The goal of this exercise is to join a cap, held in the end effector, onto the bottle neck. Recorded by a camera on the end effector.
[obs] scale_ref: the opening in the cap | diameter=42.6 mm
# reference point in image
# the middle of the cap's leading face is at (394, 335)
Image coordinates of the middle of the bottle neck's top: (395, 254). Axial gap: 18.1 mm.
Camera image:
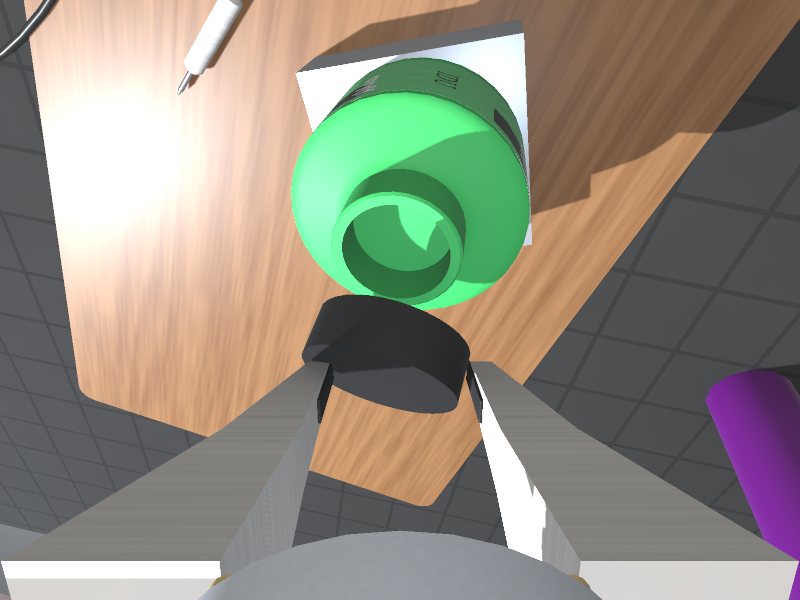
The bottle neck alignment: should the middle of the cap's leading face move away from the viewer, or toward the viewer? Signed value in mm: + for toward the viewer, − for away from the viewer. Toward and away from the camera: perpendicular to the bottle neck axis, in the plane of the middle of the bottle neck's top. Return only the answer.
16
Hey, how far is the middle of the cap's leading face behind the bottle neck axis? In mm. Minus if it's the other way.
16
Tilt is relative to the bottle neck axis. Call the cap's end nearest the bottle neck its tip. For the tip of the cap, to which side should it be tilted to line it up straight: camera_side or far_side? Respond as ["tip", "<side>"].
["tip", "far_side"]
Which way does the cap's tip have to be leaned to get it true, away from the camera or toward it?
Away
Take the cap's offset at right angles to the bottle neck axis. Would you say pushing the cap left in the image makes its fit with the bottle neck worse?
No
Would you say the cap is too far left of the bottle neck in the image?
No
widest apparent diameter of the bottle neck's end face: 129 px
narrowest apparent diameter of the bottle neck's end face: 107 px
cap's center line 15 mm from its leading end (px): (379, 381)
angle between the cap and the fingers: 48.7°
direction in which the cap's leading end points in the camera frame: [0.29, -0.85, 0.44]
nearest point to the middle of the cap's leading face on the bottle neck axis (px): (385, 289)
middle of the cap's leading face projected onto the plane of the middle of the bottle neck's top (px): (403, 299)
